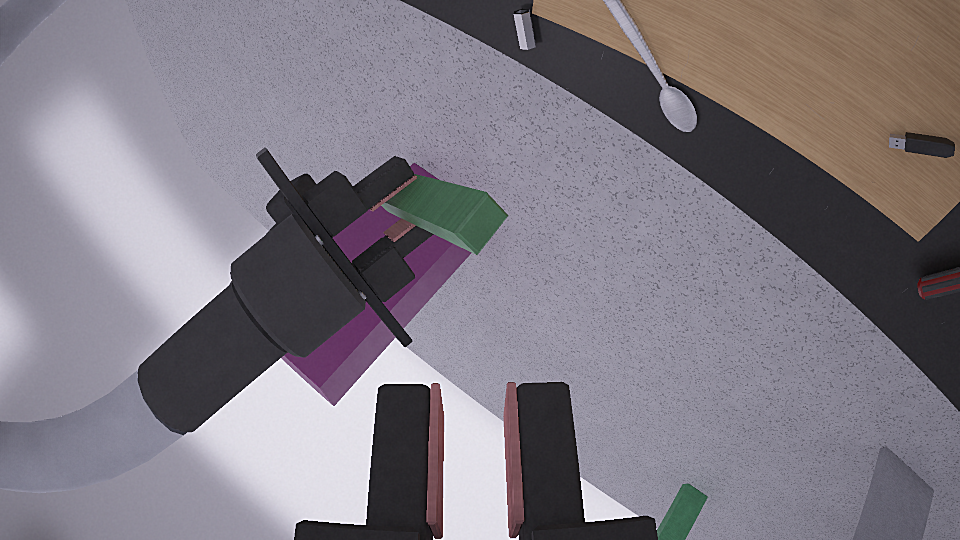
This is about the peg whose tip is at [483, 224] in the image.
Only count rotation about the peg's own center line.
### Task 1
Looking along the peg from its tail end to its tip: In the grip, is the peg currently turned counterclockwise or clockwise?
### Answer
Clockwise
